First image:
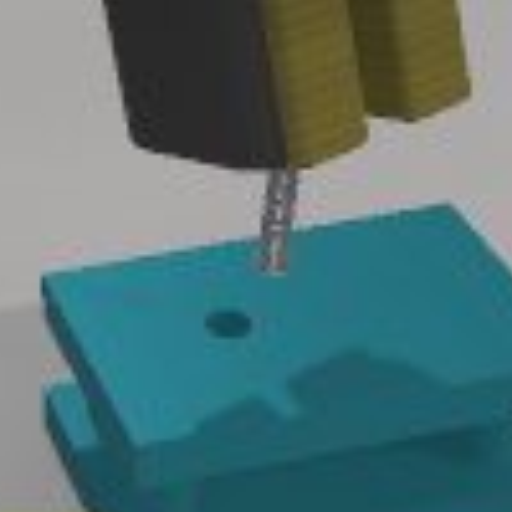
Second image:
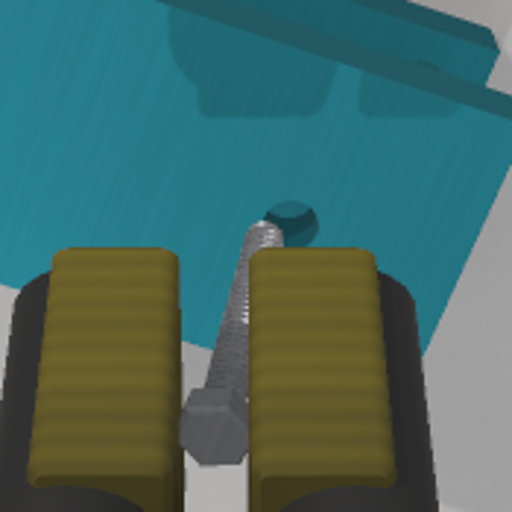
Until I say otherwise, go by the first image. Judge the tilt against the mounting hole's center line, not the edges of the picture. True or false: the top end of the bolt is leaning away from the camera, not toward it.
True
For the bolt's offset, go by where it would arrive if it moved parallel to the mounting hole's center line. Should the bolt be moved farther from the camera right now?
Yes
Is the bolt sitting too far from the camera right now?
No
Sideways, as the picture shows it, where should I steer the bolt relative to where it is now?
Further left
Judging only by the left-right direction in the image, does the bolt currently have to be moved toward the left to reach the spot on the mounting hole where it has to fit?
Yes
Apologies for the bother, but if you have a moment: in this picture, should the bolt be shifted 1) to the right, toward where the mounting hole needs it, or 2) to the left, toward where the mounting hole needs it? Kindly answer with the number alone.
2
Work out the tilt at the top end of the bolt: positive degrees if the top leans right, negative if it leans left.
+4°
